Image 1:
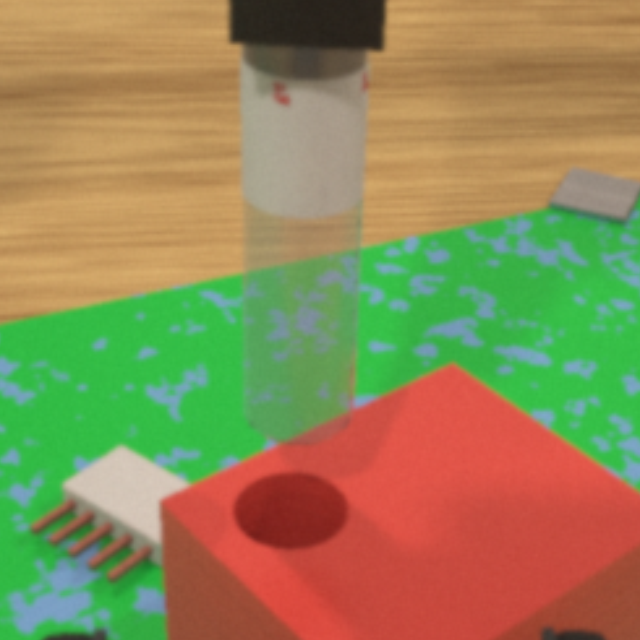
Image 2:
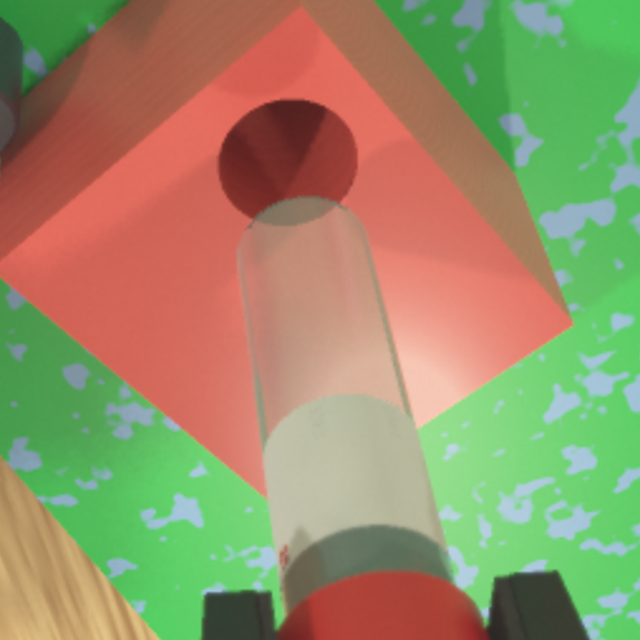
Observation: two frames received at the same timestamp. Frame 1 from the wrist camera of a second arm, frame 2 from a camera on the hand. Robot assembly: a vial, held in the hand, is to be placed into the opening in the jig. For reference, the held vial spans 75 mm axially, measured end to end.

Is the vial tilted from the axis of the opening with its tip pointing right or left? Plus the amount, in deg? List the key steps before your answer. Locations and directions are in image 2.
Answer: Tip at [302, 251]
50 mm back along its center line: [359, 545]
If it were straight, that would be at [356, 545]
The difference has a component of 2.4 px right
At about 10.68 px/mm, that's 2.4 / 10.68 = 0.2 mm
Its rear end leans asin(0.2 / 50) = 0° that way
So: 0°

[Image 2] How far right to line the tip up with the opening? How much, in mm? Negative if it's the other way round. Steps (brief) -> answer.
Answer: Tip at [302, 251], opening at [288, 164]
Gap along the axis ≈ 18.5 mm
Pushed straight in, it lands at [287, 171]
Its miss has a component of 1.5 px left
Scale that way ≈ 7.97 px/mm
Offset = 1.5 / 7.97 = 0.2 mm
So: 0.2

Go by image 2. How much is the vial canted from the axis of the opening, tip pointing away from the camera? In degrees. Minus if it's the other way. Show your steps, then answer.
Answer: Tip at [302, 251]
50 mm back along its center line: [359, 545]
If it were straight, that would be at [356, 545]
The difference has a component of 0.3 px away from the camera
At about 7.55 px/mm, that's 0.3 / 7.55 = 0.0 mm
Its rear end leans asin(0.0 / 50) = 0° that way
So: 0

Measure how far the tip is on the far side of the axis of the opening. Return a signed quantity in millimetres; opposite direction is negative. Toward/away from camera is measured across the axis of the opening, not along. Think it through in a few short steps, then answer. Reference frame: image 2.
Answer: Image 2: tip at [302, 251], opening at [288, 164]
Image 1: tip at [299, 414], opening at [291, 509]
Let g be the gap along the axis, d the offset away from image 2's camera, and s the offset to the right in image 2
s ≈ -0.2 mm
In image 2 it looks 10.0 mm out along the axis: 0.5 g + 0.87 d = 10.0
In image 1 it looks 13.7 mm out along the axis: 0.75 g + 0.09 d + 0.66 s = 13.7
Solving: g = 18.3 mm, d = 1.0 mm
So: 1.0

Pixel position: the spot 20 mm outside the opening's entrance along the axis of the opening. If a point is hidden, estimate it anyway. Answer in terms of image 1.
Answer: [292, 405]

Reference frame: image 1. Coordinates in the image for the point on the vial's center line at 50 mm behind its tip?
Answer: [304, 97]

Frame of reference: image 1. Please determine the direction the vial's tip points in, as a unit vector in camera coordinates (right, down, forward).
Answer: [-0.07, 0.84, 0.54]

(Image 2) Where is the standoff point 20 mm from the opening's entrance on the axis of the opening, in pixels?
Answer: [304, 252]

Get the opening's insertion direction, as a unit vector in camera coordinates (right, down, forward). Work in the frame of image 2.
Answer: [-0.08, -0.71, 0.69]

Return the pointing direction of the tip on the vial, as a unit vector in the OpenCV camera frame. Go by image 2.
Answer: [-0.09, -0.71, 0.69]

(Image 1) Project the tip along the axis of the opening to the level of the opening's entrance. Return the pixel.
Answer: [297, 509]

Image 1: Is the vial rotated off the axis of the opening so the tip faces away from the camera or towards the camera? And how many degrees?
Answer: 0°

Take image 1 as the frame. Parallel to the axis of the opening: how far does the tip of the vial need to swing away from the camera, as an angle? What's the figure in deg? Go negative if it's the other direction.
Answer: 0
